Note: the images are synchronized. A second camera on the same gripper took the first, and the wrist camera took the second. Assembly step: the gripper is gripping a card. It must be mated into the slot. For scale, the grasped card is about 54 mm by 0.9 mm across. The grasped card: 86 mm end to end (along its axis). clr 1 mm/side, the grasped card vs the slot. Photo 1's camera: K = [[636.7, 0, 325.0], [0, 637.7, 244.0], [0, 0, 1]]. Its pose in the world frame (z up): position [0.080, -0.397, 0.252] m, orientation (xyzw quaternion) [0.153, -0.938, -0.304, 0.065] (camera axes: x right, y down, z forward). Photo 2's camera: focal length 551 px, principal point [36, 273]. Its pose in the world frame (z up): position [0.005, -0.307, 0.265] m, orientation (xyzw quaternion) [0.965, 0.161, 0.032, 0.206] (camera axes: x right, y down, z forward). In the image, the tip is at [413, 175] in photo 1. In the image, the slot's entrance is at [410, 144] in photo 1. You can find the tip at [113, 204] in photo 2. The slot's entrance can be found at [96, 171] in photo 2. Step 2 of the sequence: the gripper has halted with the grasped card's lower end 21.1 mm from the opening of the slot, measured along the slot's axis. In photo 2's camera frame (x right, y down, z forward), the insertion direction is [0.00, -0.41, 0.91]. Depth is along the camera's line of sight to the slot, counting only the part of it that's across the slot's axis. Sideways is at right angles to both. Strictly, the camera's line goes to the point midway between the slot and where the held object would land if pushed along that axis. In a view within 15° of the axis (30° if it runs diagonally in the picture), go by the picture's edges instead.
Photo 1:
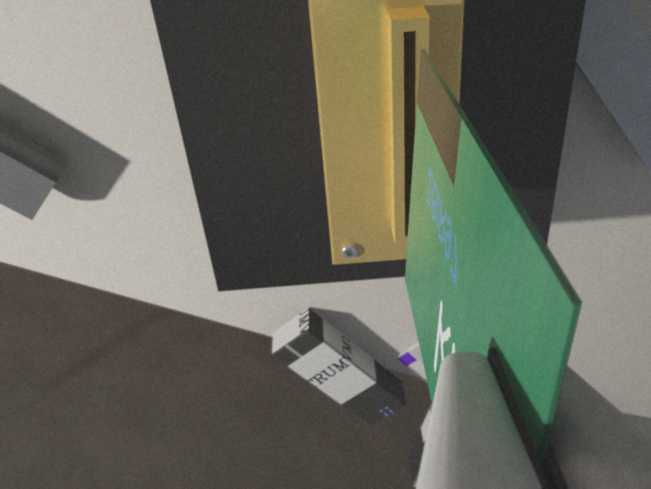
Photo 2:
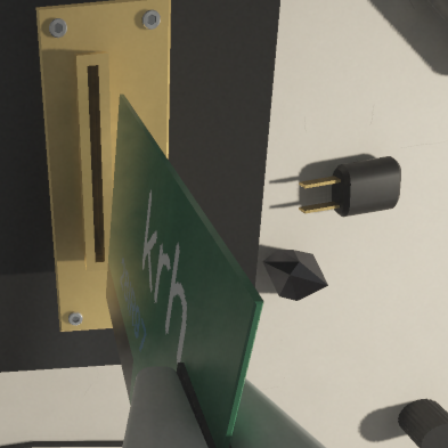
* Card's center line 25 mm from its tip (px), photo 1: [431, 230]
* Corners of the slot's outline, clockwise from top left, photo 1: [403, 31], [416, 30], [415, 235], [404, 236]
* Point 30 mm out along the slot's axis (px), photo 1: [429, 210]
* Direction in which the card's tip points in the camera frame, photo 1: [-0.01, -0.50, 0.86]
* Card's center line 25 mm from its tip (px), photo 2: [129, 251]
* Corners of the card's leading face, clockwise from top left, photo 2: [119, 99], [123, 99], [109, 291], [105, 291]
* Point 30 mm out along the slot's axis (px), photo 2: [109, 201]
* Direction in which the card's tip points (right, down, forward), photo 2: [-0.01, -0.50, 0.86]
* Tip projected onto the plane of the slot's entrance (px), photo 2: [104, 182]
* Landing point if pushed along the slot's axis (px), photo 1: [401, 131]

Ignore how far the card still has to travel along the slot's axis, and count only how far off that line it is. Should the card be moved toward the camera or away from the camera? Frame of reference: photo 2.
toward the camera

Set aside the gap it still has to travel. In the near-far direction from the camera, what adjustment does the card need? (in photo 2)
Move it nearer the camera.

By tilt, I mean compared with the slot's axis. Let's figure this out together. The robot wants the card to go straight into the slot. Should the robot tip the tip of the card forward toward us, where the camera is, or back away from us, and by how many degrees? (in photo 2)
Back away from us, 6 degrees.

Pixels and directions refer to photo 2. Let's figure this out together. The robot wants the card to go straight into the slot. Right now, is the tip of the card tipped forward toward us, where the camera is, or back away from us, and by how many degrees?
Forward toward us, 6 degrees.

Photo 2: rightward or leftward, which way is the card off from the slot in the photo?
rightward

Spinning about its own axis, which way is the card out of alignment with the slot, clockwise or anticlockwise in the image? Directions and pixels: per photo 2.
It's out clockwise.

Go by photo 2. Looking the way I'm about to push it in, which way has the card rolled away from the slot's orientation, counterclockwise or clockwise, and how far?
Clockwise, 4°.

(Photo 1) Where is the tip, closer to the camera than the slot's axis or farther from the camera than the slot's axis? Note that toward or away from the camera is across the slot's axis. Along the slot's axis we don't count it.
Closer
